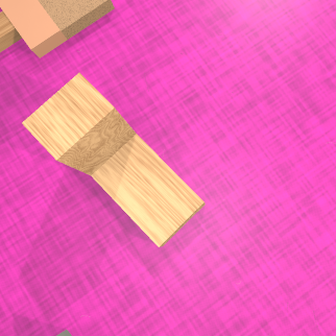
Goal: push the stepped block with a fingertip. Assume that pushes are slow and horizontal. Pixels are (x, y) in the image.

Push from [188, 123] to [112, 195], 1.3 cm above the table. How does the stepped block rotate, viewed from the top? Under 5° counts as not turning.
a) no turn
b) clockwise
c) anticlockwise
b
